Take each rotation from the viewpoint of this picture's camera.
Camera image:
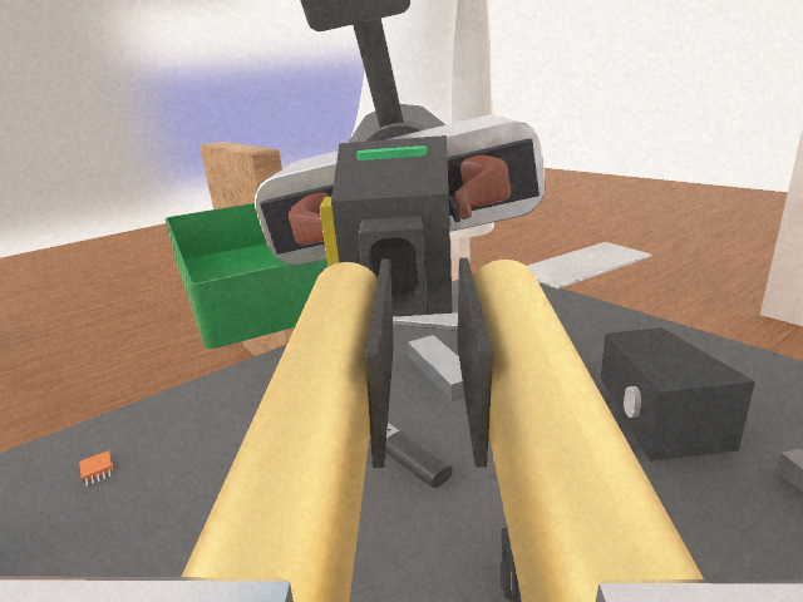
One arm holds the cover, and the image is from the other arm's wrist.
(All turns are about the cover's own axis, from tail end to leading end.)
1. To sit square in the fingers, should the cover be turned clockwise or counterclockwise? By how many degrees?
counterclockwise, 9°
